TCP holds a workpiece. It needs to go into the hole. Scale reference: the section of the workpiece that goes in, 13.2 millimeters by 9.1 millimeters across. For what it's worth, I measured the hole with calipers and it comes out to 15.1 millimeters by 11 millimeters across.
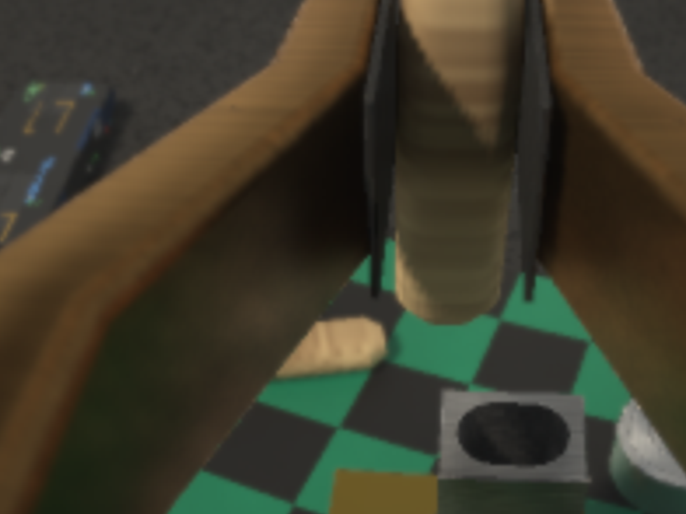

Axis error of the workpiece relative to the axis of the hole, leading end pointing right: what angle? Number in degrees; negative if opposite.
-1
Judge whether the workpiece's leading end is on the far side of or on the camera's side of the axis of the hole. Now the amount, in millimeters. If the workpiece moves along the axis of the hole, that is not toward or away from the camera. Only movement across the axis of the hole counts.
far side, 8.1 mm
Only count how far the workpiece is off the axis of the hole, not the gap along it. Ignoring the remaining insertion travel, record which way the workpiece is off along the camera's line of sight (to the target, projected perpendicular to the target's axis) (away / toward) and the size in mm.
Away, 8.1 mm
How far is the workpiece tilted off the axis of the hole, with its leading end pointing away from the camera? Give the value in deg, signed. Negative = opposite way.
8
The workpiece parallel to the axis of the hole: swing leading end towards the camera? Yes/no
yes
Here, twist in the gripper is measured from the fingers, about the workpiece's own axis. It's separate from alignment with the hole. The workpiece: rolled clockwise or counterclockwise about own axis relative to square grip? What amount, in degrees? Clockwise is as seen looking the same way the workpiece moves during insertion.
counterclockwise, 2 degrees
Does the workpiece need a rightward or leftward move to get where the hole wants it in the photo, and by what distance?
Rightward, 9.7 mm
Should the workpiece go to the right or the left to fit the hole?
It should go to the right.
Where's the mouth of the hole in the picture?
(513, 433)
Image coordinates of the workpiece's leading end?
(447, 308)
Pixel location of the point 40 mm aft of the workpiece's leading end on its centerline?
(459, 67)
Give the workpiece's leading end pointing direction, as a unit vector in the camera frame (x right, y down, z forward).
[-0.04, 0.78, 0.63]
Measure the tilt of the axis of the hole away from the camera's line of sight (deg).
39 degrees
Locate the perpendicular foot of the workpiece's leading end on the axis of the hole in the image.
(521, 357)
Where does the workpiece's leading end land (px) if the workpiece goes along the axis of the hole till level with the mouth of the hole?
(445, 384)
